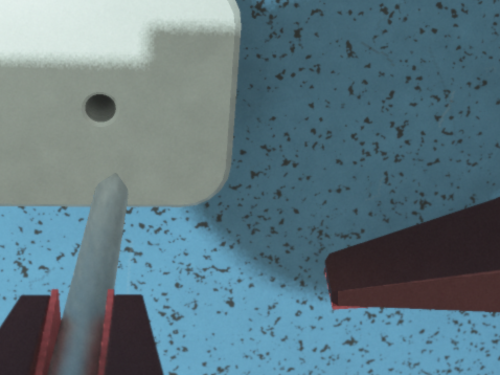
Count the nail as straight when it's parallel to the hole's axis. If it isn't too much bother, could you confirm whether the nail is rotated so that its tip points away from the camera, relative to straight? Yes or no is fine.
Yes
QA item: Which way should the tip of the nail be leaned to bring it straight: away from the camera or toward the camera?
The tip should be leaned 5.3° toward the camera.
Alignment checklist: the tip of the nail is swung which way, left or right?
right
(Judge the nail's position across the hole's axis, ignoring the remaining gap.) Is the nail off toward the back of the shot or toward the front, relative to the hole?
Toward the front
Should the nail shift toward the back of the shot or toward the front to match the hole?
Toward the back
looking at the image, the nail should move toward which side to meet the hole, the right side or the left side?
the left side
